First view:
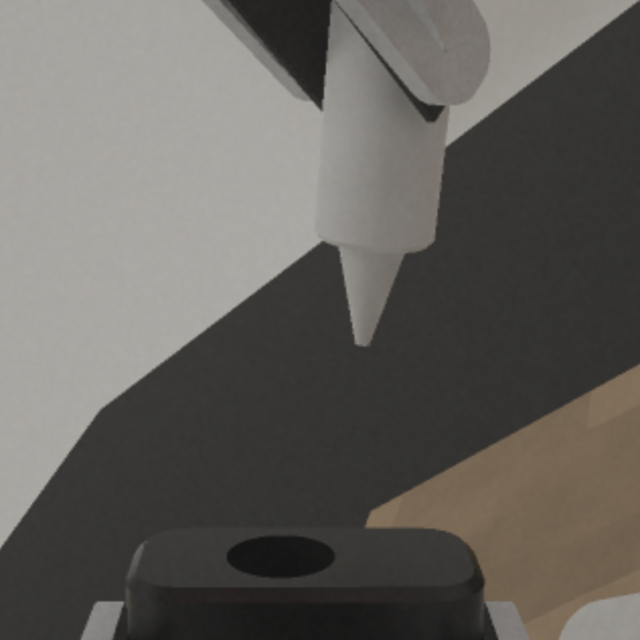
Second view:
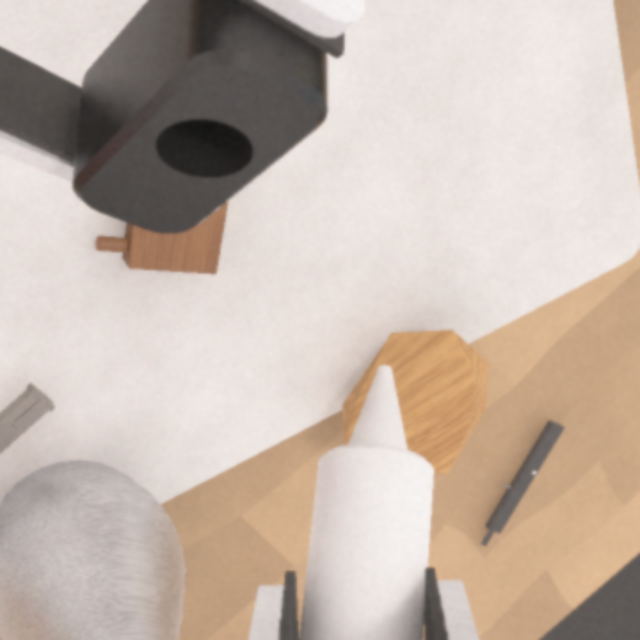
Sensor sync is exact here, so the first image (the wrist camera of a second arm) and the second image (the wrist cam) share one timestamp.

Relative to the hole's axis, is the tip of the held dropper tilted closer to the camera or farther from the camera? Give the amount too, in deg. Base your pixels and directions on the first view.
5° farther

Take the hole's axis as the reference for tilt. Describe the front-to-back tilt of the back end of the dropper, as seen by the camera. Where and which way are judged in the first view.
Leaning toward the camera

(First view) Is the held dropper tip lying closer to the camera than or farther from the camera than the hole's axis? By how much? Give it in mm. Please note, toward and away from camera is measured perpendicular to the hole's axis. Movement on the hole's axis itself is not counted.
43 mm farther

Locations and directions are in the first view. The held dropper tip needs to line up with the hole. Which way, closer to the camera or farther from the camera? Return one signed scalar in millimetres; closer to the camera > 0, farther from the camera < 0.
+43

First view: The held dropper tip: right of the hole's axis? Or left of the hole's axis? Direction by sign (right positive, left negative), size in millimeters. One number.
+11

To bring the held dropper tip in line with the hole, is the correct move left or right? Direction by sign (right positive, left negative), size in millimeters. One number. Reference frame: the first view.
-11

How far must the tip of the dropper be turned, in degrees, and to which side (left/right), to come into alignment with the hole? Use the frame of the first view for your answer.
4 degrees, right

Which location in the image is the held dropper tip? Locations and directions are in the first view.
[362, 343]

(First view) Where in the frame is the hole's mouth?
[281, 555]

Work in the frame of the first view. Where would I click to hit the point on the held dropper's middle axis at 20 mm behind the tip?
[375, 214]

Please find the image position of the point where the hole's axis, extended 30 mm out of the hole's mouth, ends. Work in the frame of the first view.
[280, 312]

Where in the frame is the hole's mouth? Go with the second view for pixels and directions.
[204, 149]

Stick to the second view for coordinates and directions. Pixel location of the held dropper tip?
[384, 368]

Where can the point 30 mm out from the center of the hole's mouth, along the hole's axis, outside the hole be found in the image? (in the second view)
[196, 348]

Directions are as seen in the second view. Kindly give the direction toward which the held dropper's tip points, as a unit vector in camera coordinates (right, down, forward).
[0.08, -0.92, 0.39]

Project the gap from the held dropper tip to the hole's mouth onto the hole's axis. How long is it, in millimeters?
17 mm

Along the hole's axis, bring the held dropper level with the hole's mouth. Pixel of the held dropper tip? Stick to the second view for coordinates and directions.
[381, 277]

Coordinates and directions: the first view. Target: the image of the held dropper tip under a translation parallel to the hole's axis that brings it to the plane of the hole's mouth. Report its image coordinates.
[360, 449]
